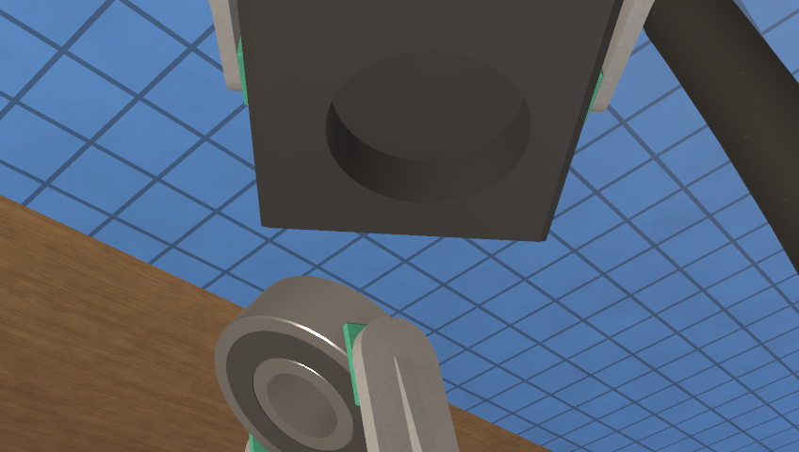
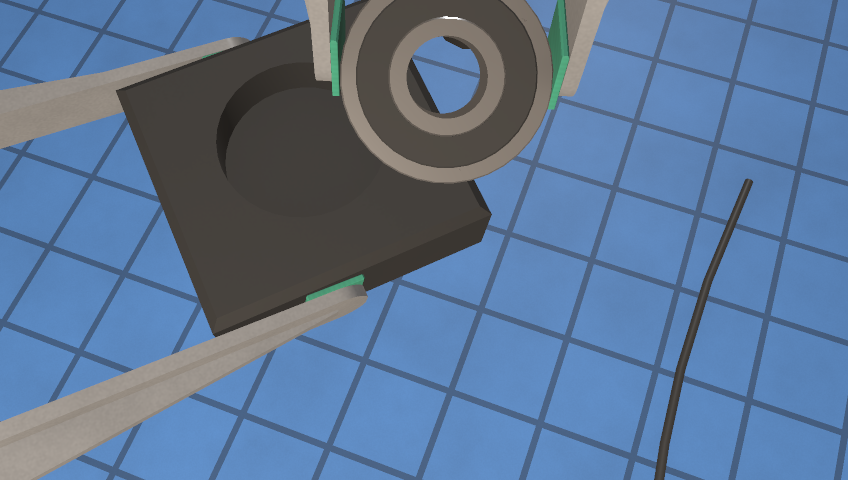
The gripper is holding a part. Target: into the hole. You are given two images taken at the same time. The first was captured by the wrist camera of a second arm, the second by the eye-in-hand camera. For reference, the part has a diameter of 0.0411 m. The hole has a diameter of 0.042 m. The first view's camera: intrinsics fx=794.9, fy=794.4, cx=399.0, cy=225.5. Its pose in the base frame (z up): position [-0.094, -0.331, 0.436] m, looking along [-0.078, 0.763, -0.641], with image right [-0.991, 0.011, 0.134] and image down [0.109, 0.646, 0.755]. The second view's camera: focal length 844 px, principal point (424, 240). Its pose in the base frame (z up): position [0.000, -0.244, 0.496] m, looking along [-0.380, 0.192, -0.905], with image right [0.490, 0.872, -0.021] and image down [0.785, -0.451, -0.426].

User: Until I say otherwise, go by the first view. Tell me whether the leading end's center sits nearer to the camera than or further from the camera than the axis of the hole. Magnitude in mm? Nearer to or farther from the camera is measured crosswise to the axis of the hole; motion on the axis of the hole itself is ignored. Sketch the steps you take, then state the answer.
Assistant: The first view: leading end at (338, 361), hole at (427, 134)
The second view: leading end at (442, 75), hole at (301, 137)
Let g be the gap along the axis, d the offset away from the first view's camera, and s the offset to the right in the first view
s ≈ -16.4 mm
In the first view it looks 45.0 mm out along the axis: 0.68 g + 0.73 d + 0.05 s = 45.0
In the second view it looks 30.8 mm across the axis (right is positive): 0.97 d - 0.23 s = 30.8
Solving: g = 37.5 mm, d = 27.9 mm
=> further, 27.9 mm
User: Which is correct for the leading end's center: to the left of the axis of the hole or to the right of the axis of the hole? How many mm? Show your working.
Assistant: Leading end at (338, 361), hole at (427, 134)
Gap along the axis ≈ 37.5 mm
Pushed straight in, it lands at (349, 219)
Its miss has a component of 75.4 px to the left
Scale that way ≈ 4.6 px/mm
Offset = 75.4 / 4.6 = 16.4 mm
=> left, 16.4 mm
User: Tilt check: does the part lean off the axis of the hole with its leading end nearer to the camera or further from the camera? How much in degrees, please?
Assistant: further, 15°
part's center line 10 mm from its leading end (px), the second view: (445, 76)
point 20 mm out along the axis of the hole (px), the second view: (294, 100)
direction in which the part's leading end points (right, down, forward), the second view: [-0.05, -0.22, 0.97]
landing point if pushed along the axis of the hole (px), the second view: (431, 149)
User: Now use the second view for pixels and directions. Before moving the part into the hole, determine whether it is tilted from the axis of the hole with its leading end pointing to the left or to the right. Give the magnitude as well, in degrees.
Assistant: right, 1°
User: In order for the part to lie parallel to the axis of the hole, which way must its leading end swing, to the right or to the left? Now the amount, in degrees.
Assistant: left, 1°
